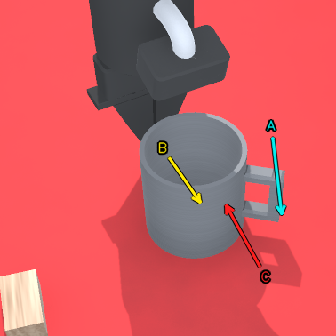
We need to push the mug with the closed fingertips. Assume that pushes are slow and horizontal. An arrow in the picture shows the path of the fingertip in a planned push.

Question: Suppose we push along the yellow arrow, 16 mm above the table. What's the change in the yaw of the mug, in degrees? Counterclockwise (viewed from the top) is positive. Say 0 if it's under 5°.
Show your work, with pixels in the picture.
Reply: The push goes from [169, 158] to [200, 201].
In the picture, it goes mostly down.
The center of mass is at [202, 192]. Projected to the push's height, it's at [202, 207].
The push's line passes through the center of mass.
Pushing down, through the center of mass, slides it with almost no turn.
Answer: 0
